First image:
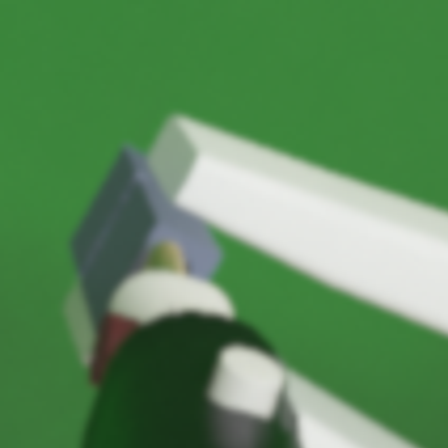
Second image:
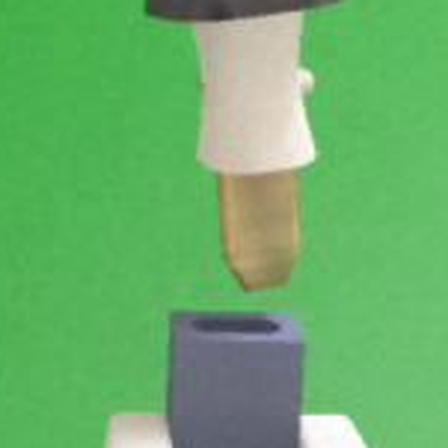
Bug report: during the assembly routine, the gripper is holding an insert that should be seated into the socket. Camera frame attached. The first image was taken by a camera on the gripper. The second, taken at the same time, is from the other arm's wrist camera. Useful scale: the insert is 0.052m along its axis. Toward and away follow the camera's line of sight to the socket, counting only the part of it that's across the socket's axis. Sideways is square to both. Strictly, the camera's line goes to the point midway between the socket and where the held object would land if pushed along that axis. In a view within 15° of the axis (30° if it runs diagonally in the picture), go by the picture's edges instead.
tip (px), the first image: (153, 265)
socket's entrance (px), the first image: (158, 295)
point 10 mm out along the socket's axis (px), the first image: (176, 342)
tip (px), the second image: (264, 286)
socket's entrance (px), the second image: (236, 325)
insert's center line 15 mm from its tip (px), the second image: (252, 109)
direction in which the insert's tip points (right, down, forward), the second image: [0.09, 0.98, 0.19]
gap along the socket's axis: 2.5 mm
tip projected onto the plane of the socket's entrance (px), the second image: (263, 315)
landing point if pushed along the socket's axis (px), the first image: (149, 254)
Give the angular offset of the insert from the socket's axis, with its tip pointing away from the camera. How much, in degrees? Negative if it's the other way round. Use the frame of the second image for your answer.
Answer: 1
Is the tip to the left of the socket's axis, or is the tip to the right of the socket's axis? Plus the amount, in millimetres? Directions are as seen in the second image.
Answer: 2.1 mm right
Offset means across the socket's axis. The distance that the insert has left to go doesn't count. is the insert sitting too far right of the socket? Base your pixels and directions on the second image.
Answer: yes
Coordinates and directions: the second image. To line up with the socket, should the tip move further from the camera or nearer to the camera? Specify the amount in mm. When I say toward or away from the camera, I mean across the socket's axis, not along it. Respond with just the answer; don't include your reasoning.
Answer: 2.6 mm nearer
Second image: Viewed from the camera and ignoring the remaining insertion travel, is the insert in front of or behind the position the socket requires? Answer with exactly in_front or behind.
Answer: behind
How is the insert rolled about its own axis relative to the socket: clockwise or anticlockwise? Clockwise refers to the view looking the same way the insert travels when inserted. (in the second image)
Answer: anticlockwise
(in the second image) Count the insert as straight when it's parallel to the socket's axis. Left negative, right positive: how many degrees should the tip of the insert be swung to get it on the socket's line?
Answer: -7°
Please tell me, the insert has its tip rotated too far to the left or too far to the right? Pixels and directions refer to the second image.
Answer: Too far to the right.
